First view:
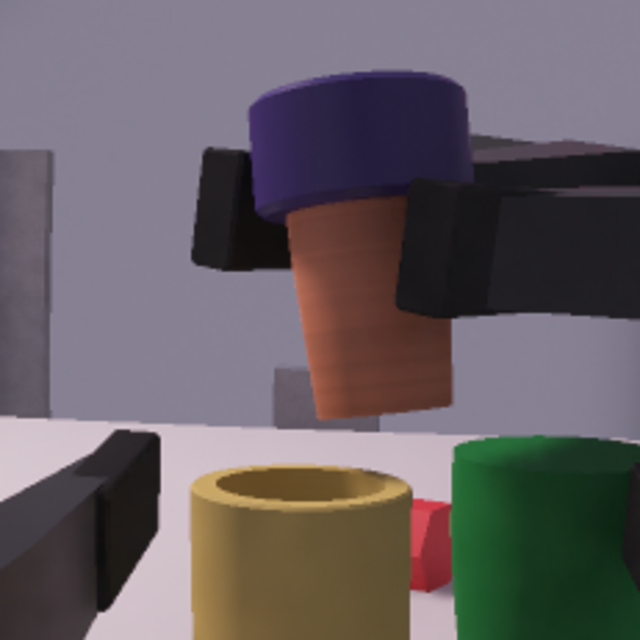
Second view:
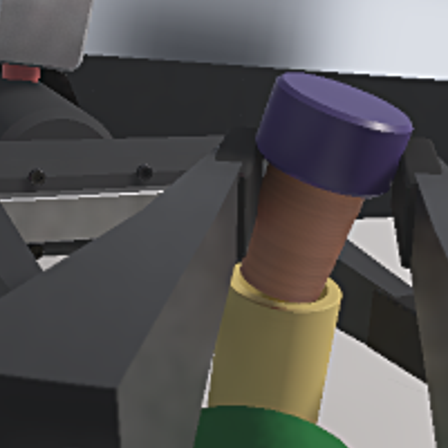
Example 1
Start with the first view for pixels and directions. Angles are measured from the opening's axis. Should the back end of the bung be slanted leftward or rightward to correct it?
It should be slanted rightward.
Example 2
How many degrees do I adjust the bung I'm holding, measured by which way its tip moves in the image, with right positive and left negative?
-7°
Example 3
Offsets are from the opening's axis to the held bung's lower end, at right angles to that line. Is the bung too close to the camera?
No.
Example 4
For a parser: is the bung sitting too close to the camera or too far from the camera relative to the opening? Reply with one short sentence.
It is too far from the camera.
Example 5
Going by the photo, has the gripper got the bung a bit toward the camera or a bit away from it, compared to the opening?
A bit away from the camera, 11.2 mm.
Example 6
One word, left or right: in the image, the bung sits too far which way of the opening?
right
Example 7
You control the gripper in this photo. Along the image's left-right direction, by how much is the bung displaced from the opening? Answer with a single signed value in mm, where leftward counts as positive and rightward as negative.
-9.9 mm
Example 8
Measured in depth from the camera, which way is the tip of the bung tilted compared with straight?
Toward the camera
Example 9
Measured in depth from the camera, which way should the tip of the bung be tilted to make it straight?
Away from the camera
